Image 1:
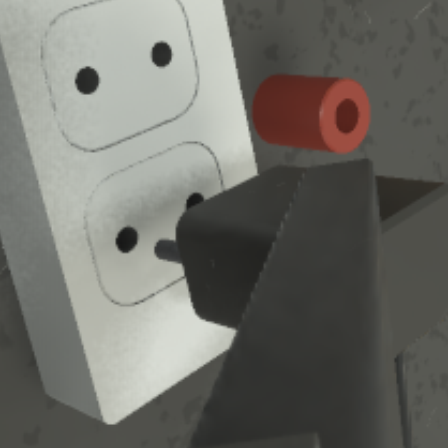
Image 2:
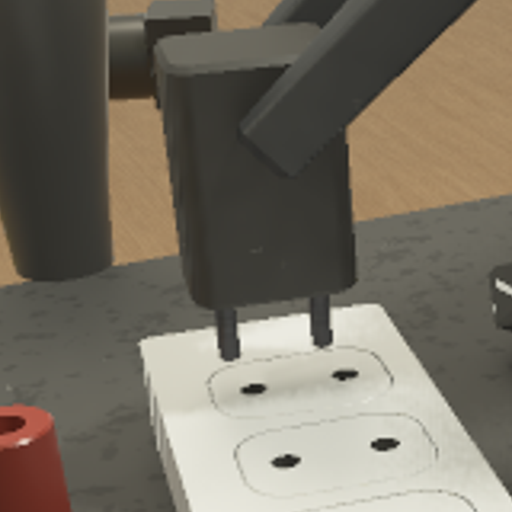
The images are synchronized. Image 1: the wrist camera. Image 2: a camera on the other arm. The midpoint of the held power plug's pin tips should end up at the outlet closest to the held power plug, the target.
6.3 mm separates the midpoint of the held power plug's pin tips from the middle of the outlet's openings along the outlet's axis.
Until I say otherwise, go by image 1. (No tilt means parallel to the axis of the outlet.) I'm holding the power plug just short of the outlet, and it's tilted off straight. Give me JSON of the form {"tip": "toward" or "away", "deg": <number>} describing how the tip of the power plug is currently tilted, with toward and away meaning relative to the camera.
{"tip": "away", "deg": 2}
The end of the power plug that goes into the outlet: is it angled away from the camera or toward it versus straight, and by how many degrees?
Away from the camera, 2°
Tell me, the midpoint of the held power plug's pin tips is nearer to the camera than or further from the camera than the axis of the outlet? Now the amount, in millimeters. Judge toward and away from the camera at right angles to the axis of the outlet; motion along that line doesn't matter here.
4.5 mm further
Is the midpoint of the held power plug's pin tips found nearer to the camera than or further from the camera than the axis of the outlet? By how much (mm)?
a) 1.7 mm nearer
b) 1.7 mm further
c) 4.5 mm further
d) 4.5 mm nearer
c
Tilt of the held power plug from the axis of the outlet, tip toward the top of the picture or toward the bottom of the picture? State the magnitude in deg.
1° down
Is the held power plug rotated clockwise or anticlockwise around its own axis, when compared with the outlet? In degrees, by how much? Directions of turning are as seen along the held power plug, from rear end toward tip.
1° clockwise
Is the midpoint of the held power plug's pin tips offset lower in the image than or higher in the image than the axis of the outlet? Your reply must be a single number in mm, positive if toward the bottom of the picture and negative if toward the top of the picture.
0.3
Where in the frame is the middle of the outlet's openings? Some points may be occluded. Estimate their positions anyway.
[162, 221]
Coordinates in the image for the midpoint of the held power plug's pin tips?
[196, 230]
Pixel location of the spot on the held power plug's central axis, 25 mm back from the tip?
[274, 245]
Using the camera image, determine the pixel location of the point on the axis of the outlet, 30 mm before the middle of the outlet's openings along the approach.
[257, 243]
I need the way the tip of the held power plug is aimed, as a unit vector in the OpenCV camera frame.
[-0.73, -0.04, 0.68]
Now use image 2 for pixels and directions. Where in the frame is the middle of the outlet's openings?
[299, 381]
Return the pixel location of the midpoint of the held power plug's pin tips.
[276, 351]
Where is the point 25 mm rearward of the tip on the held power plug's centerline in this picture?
[265, 234]
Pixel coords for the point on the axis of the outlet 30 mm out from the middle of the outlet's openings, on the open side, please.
[283, 241]
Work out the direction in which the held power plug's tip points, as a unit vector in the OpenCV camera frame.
[0.03, 0.84, 0.54]
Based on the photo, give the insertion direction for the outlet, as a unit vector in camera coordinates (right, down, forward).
[0.05, 0.86, 0.51]
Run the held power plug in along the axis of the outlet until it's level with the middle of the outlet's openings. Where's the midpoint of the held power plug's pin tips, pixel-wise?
[280, 379]
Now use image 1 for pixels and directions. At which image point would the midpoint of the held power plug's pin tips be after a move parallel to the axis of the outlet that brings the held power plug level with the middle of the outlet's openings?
[177, 226]
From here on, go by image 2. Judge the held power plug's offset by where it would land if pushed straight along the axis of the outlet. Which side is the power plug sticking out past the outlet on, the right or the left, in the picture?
left
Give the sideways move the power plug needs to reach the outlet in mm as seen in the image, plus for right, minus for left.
+3.9 mm
